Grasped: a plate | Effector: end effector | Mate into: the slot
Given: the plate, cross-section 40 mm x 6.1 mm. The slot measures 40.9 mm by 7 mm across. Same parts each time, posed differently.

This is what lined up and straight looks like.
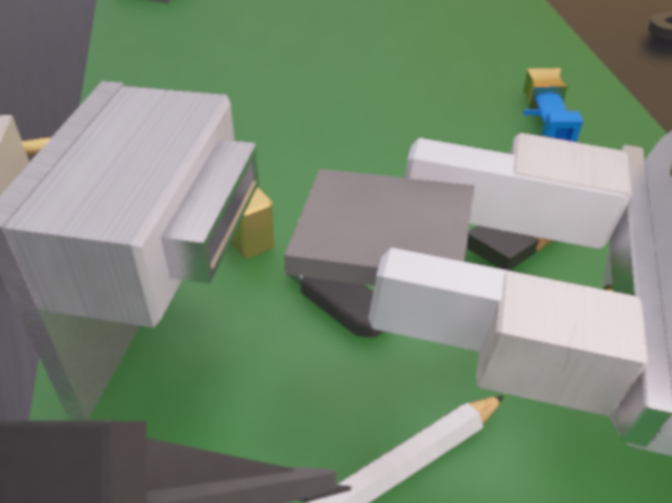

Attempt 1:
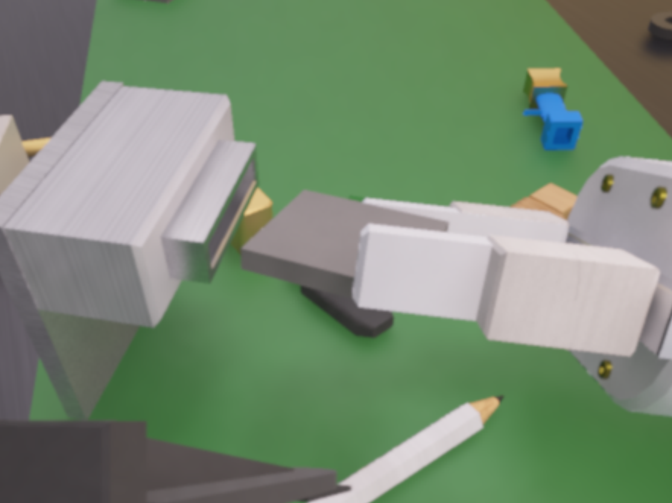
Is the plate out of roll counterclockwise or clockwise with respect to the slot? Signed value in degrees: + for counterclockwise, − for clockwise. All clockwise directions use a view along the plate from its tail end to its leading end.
-10
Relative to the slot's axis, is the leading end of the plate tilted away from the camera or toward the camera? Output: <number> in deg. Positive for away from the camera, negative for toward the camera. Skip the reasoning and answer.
8
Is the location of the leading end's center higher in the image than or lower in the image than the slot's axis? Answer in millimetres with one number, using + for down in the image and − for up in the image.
3.1
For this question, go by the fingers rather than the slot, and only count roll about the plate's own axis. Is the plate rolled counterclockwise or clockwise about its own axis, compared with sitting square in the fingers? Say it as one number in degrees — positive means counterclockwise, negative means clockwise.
19

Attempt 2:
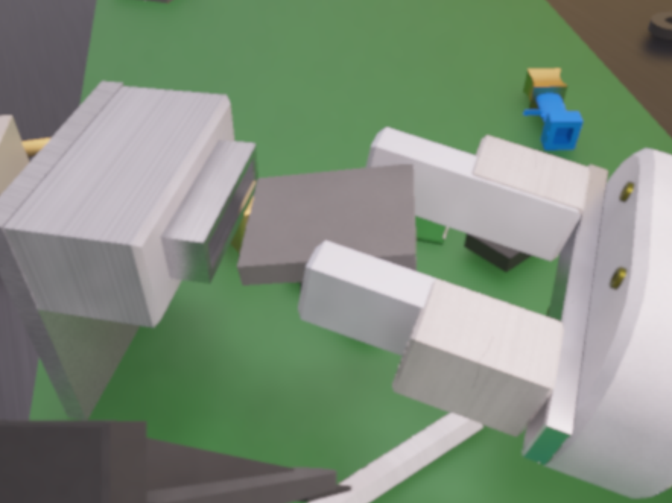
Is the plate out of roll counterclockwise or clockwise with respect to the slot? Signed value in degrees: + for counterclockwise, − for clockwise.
0
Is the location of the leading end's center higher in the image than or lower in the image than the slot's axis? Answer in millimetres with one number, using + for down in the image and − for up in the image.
4.4
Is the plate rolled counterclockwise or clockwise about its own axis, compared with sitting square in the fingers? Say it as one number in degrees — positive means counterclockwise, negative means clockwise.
2

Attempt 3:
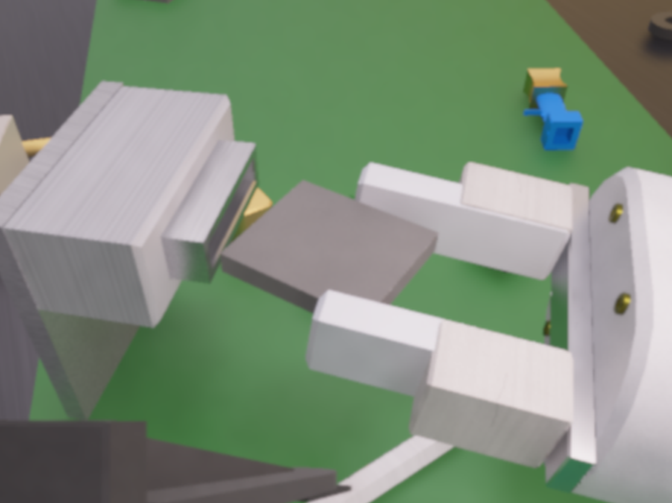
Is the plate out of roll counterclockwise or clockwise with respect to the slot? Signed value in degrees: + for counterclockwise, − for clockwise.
0
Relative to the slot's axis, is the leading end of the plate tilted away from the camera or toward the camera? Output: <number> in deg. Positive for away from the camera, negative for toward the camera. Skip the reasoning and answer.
14
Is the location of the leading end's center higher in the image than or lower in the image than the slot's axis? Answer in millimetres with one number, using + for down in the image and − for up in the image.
2.6
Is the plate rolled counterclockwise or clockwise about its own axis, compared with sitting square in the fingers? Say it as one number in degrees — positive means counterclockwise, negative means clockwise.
0

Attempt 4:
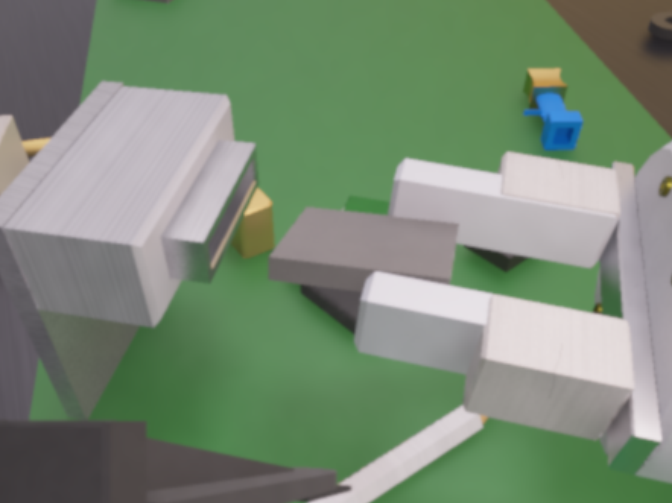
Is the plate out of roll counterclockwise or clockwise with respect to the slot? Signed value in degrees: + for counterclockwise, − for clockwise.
-17
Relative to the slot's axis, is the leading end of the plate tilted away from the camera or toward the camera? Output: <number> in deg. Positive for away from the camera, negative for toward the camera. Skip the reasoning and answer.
0
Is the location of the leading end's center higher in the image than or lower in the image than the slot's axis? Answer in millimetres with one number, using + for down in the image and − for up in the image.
6.2
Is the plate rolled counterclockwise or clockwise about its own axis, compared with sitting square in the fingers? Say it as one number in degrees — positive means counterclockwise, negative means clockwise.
-17

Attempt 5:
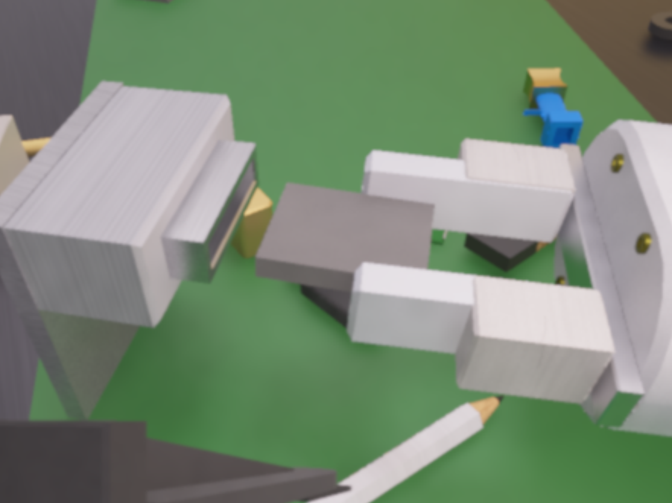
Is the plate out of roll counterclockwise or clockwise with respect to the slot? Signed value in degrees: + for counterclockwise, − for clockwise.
-5
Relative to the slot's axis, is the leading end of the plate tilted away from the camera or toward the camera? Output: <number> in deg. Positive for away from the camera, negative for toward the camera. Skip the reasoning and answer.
-4
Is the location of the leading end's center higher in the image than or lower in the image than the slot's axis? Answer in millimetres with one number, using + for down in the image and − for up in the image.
3.1
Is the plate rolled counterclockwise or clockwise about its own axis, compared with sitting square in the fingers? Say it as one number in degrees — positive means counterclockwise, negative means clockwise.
-5

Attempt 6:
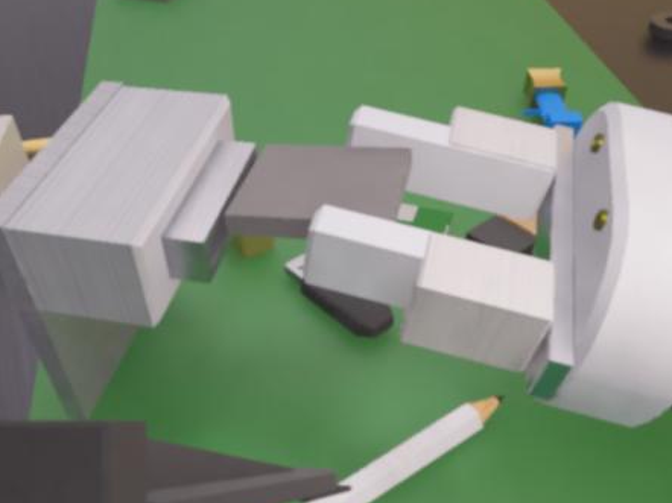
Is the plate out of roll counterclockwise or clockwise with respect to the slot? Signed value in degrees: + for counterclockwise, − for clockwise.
-3
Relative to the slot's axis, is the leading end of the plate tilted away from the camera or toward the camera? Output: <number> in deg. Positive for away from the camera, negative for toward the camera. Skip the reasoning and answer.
2
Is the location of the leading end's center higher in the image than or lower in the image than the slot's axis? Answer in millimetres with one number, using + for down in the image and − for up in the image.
-6.8
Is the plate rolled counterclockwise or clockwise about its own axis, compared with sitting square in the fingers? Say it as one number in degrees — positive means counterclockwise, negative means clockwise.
-3
